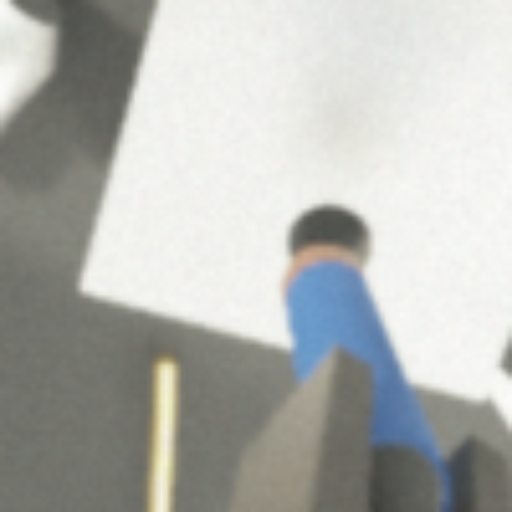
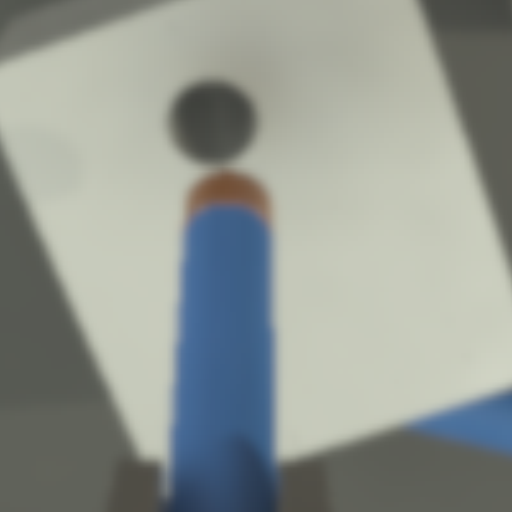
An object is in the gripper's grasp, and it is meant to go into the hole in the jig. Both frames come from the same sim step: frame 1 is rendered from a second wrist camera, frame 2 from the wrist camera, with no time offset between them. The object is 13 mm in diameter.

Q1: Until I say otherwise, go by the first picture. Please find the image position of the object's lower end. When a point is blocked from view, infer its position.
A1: [322, 285]
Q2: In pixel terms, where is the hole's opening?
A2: [329, 243]
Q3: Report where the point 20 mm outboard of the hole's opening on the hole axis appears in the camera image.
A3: [322, 306]
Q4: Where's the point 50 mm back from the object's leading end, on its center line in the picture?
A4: [362, 410]
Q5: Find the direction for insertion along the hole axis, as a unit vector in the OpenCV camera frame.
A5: [0.01, -0.31, 0.95]
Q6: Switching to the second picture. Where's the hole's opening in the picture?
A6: [212, 123]
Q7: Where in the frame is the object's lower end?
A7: [228, 202]
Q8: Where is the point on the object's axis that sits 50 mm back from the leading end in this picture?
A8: [223, 443]
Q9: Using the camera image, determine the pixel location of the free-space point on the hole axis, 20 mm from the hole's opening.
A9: [207, 162]
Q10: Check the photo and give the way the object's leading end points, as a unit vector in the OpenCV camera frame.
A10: [0.00, -0.50, 0.87]
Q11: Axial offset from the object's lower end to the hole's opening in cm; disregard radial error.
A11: 2.38 cm
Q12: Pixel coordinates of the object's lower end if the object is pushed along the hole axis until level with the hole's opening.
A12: [232, 151]
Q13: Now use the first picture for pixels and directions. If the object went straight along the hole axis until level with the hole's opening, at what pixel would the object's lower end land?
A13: [331, 212]
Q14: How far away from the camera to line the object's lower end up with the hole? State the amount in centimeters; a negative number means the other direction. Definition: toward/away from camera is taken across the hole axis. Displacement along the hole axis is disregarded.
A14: 0.58
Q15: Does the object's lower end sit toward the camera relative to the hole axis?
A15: yes
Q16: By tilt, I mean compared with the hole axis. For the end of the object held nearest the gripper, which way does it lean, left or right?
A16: right
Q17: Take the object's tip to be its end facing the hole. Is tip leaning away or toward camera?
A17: away
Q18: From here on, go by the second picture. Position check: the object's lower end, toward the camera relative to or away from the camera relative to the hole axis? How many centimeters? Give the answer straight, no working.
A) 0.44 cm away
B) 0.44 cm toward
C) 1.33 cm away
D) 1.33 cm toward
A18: A
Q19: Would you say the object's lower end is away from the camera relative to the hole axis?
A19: yes
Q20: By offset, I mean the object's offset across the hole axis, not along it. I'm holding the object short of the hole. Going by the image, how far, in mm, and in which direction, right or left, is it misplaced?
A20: 3.7 mm, right
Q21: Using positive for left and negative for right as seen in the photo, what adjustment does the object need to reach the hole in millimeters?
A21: +3.7 mm
